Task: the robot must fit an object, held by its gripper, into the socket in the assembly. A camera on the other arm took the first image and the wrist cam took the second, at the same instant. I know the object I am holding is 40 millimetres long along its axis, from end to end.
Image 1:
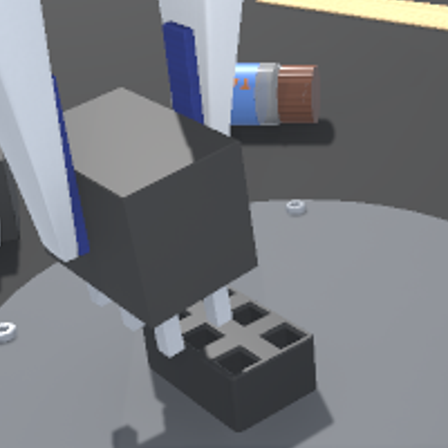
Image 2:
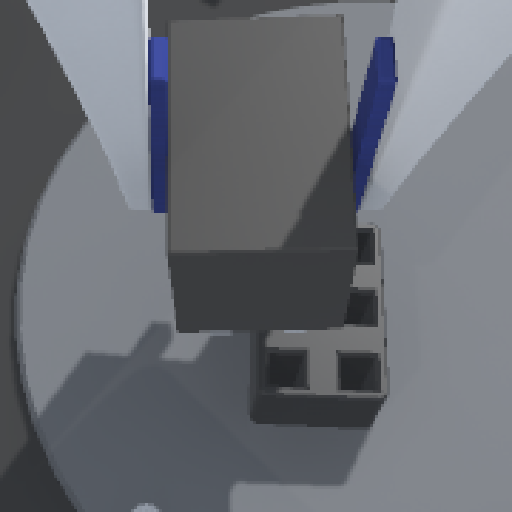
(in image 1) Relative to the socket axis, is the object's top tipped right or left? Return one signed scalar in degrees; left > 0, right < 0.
3

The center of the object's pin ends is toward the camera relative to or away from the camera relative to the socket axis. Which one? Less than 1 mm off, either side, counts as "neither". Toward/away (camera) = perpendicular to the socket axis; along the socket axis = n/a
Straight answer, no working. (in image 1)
Toward

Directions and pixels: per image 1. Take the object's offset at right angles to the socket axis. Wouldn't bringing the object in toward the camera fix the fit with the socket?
No

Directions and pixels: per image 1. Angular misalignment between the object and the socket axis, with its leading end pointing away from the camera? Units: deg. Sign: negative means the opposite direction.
6
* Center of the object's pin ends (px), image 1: (160, 309)
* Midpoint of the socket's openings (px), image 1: (224, 324)
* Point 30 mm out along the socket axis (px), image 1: (210, 195)
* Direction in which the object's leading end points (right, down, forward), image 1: [0.10, 0.82, 0.56]
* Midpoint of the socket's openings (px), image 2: (321, 305)
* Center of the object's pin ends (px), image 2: (256, 256)
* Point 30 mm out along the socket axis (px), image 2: (352, 213)
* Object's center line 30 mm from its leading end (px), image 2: (257, 165)
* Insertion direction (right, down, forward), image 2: [-0.04, 0.42, 0.91]
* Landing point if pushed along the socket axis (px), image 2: (251, 276)
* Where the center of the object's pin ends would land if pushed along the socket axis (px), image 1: (164, 337)
